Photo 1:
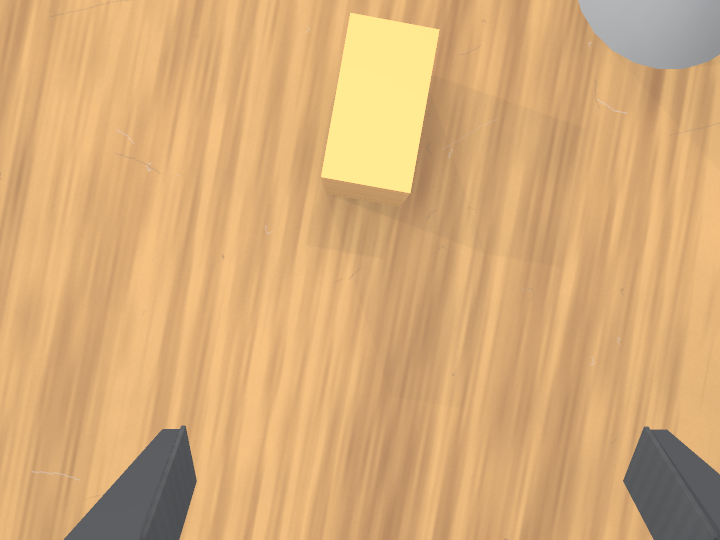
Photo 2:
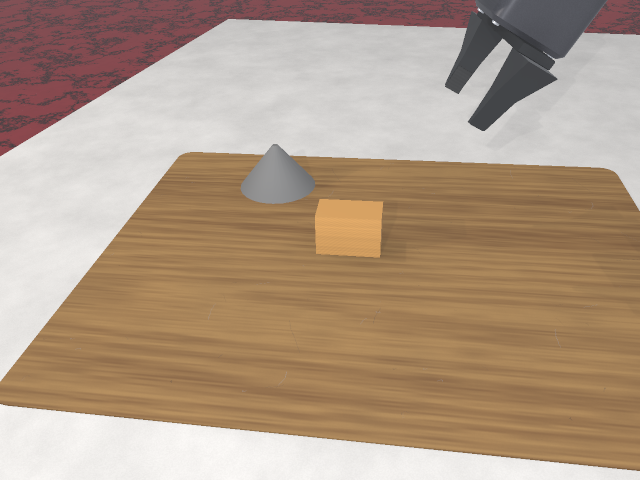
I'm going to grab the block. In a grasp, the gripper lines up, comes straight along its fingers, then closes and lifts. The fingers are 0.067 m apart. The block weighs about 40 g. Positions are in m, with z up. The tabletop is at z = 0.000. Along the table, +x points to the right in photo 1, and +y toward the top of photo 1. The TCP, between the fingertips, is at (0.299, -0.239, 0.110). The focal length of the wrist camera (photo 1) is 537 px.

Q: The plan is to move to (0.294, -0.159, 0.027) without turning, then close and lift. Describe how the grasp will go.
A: It's held firmly, and lifts cleanly.

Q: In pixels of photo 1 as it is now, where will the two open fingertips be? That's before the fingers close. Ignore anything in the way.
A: (257, 98) and (475, 101)
